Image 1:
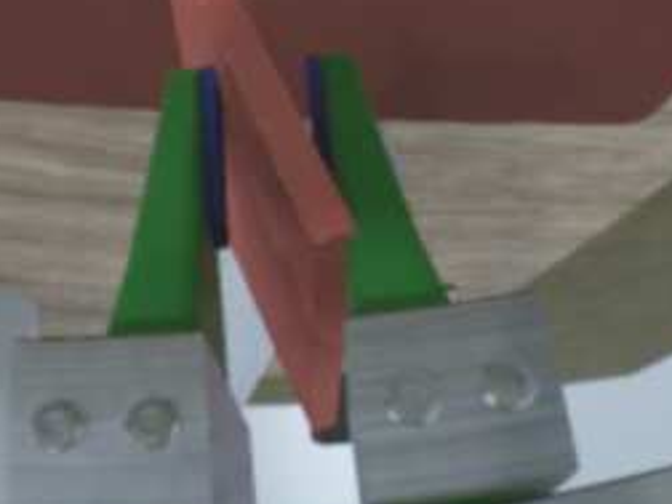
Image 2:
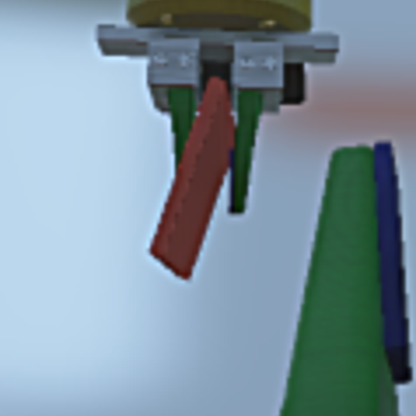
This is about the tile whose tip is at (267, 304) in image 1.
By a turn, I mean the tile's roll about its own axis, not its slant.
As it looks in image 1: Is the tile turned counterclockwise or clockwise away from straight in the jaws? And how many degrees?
Counterclockwise, 18°

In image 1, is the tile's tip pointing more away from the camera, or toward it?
Away

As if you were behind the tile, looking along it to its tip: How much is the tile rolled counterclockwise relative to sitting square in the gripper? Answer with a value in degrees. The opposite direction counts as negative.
18

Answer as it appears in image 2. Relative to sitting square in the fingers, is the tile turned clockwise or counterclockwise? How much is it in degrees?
Clockwise, 18°
